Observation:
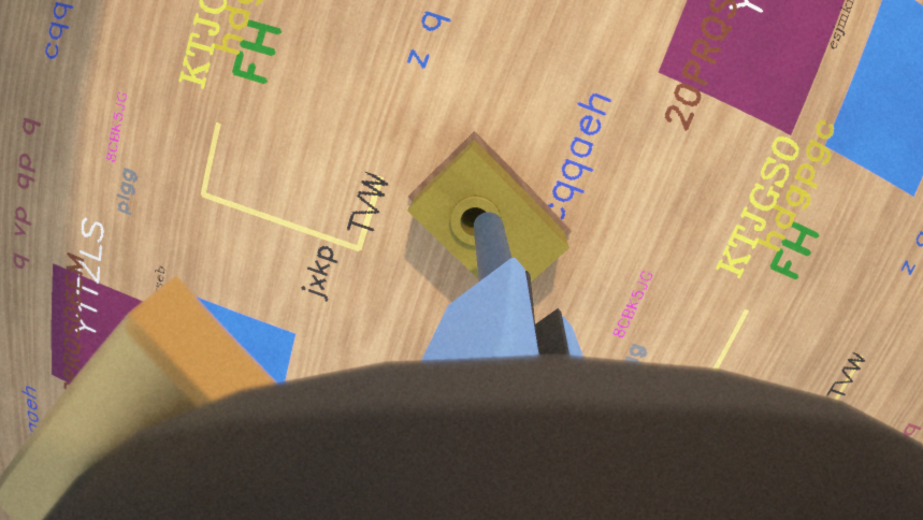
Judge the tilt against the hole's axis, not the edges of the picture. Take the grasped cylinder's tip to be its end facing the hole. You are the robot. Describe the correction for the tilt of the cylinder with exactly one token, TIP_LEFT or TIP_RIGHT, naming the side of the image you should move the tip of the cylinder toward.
TIP_RIGHT
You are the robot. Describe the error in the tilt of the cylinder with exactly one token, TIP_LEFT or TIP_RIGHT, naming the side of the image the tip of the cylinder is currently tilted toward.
TIP_LEFT
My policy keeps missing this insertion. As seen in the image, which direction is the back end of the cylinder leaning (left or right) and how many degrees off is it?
Right, 5 degrees
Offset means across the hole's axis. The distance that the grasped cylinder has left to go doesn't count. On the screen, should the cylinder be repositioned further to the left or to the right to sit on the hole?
It should be repositioned further to the left.
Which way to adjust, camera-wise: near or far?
Far.
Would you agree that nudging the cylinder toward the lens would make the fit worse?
Yes
